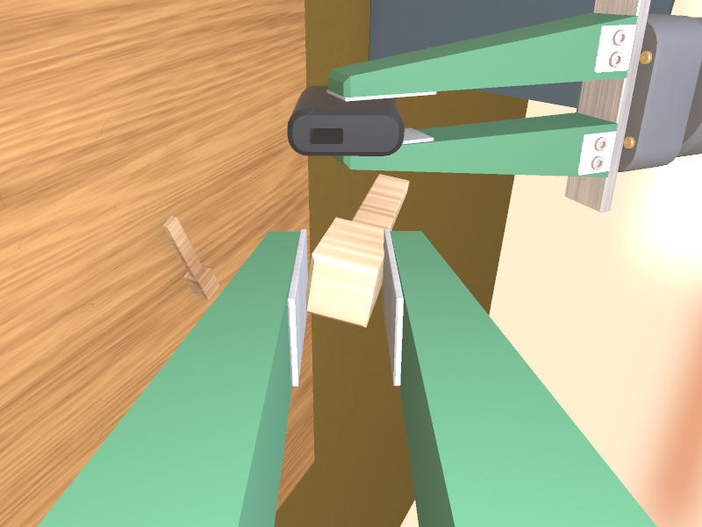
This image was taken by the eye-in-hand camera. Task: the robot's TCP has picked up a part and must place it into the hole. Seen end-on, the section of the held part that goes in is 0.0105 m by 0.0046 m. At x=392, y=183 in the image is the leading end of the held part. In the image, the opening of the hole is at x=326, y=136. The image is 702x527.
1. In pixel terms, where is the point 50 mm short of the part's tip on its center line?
x=363, y=242

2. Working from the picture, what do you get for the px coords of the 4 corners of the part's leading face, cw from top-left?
x=379, y=174, x=408, y=181, x=405, y=192, x=377, y=185

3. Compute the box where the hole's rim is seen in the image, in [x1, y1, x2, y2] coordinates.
[309, 128, 343, 144]

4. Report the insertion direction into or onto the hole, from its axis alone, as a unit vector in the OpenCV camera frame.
[0.00, -0.43, 0.90]

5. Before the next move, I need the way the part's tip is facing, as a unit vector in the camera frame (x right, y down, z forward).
[0.21, -0.42, 0.88]

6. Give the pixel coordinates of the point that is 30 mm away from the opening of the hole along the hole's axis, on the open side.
x=321, y=161

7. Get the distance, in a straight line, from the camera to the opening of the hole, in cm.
20.1 cm

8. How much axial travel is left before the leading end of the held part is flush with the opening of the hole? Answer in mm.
Hard to tell from nearly end-on: roughly 0 to 17 mm. A side view would settle it.

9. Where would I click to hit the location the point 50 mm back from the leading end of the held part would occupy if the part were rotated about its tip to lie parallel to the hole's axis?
x=404, y=243

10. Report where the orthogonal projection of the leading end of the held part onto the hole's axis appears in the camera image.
x=325, y=138

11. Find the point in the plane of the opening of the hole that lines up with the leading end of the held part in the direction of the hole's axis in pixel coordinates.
x=392, y=181

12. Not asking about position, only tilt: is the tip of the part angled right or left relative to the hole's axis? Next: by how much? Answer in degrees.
right, 12°

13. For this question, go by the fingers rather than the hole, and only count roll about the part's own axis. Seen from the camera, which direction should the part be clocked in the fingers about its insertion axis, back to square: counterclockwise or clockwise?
counterclockwise

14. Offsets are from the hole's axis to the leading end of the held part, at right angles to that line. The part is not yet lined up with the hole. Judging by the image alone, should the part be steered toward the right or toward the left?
Toward the left

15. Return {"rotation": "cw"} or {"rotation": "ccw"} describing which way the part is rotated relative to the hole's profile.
{"rotation": "cw"}

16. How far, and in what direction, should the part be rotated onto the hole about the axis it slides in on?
10 degrees counterclockwise

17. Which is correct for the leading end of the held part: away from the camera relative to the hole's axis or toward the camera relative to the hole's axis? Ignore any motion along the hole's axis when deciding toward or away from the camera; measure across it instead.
away

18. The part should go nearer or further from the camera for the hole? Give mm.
Nearer, 16 mm.
